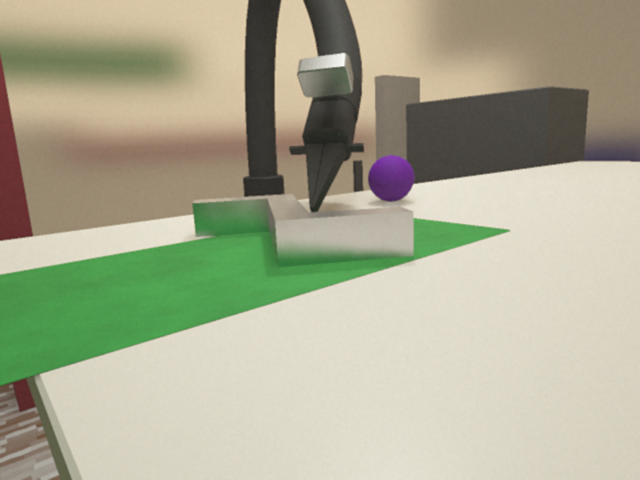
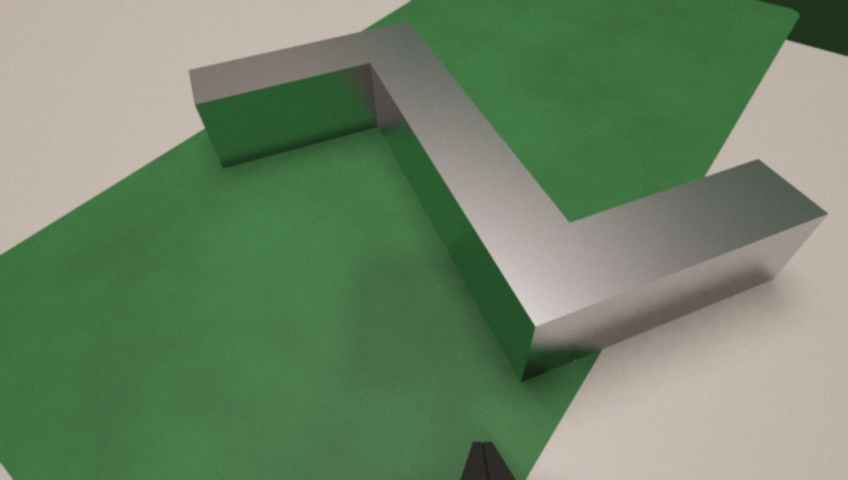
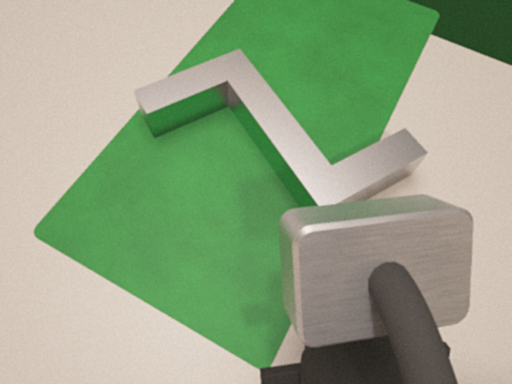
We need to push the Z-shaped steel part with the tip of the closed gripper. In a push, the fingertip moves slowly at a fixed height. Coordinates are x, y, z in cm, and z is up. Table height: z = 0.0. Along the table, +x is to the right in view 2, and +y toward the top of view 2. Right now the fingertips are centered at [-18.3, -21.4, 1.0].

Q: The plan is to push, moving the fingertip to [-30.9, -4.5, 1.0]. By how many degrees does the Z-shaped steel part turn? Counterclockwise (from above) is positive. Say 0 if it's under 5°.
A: -10

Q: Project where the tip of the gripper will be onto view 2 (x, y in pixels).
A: [194, 99]

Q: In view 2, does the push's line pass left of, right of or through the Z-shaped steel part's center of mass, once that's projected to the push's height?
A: Left of it
